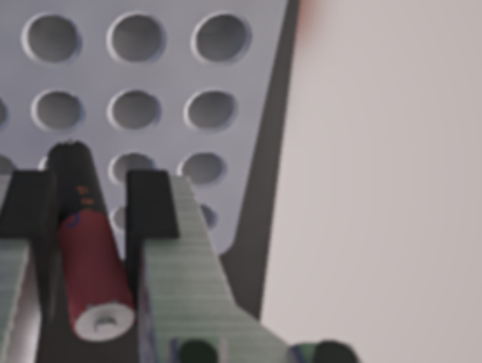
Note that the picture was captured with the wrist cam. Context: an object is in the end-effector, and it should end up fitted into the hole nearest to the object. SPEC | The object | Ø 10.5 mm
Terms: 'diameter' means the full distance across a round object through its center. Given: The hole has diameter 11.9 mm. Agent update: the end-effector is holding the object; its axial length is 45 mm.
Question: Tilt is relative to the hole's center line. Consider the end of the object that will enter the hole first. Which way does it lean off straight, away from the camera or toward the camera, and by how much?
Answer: Away from the camera, 2°

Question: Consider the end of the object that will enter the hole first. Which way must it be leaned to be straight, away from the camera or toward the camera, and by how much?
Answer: Toward the camera, 2°

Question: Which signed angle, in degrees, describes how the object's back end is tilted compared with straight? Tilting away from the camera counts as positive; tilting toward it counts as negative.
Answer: -2°

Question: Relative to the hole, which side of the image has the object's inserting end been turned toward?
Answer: Left

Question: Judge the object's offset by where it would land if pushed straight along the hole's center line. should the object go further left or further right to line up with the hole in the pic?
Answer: further left

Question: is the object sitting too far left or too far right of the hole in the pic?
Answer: too far right
